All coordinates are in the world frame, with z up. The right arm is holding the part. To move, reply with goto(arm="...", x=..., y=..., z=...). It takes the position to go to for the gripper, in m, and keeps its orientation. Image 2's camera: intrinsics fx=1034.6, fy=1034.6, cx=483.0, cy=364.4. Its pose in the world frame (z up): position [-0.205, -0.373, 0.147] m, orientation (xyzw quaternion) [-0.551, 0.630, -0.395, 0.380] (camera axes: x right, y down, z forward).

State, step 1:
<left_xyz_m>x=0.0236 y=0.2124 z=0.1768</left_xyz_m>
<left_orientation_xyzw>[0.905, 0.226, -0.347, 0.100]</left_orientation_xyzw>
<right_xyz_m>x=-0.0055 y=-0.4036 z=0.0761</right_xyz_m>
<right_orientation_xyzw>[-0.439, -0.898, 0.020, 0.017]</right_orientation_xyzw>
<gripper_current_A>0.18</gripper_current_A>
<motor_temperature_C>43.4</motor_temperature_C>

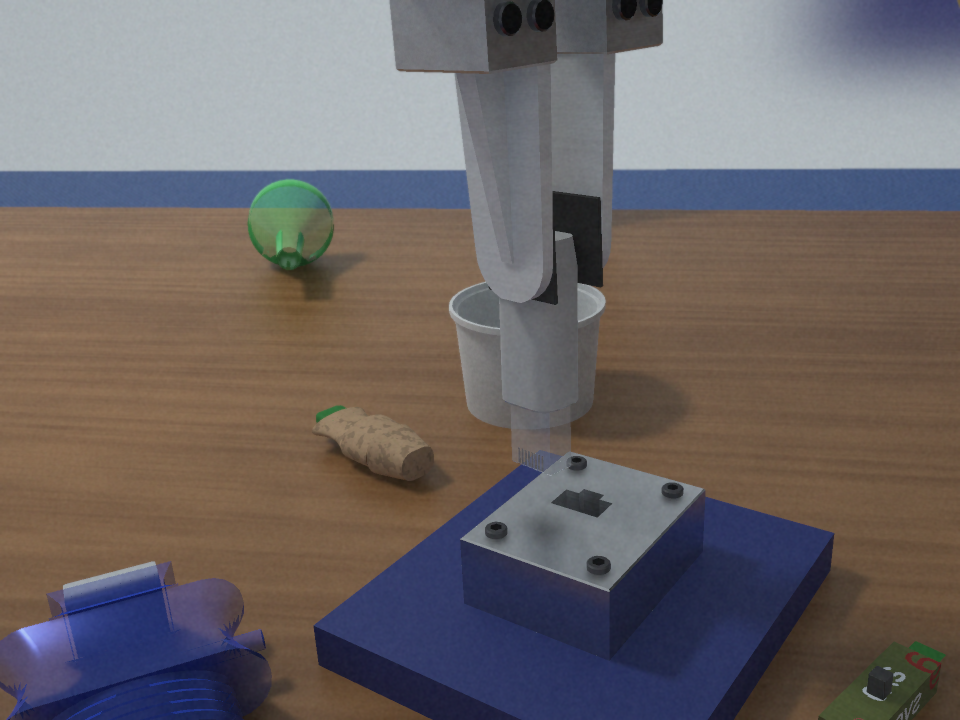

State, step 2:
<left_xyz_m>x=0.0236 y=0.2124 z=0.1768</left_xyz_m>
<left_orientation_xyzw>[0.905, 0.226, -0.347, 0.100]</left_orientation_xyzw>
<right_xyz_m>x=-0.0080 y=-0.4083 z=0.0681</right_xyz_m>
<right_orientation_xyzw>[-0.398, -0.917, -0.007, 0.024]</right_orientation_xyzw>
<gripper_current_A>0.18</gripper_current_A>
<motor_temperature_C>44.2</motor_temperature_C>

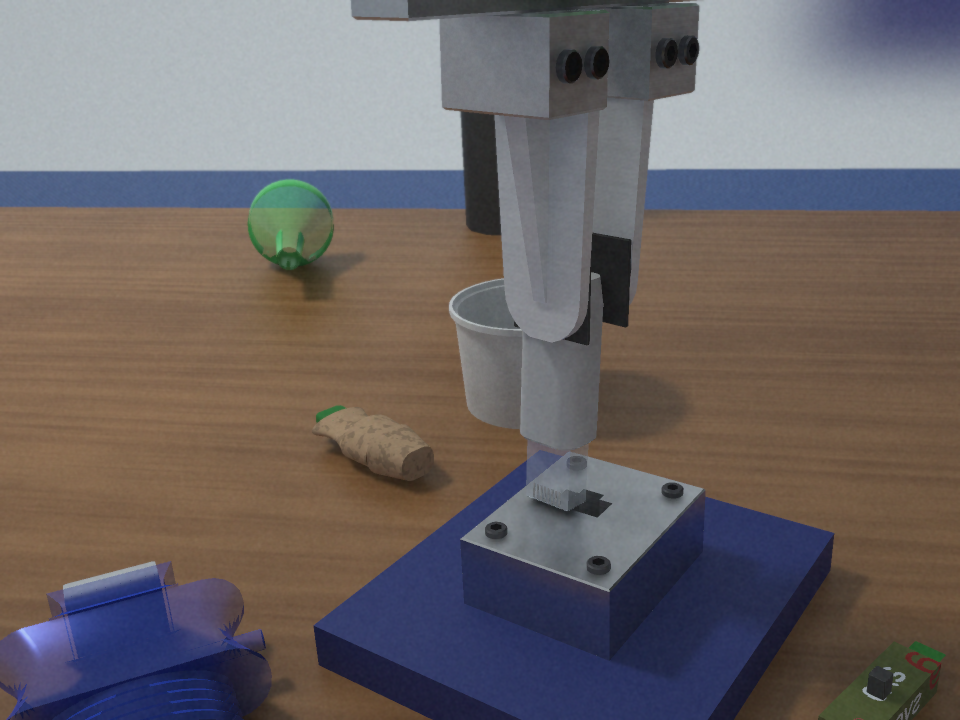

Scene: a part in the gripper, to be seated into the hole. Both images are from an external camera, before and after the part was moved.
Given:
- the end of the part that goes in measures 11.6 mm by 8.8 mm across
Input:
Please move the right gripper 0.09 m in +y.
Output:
goto(arm="right", x=-0.0080, y=-0.3183, z=0.0681)
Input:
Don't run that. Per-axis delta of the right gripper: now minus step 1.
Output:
x=-0.0025 y=-0.0047 z=-0.0080
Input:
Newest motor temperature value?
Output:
44.2 C
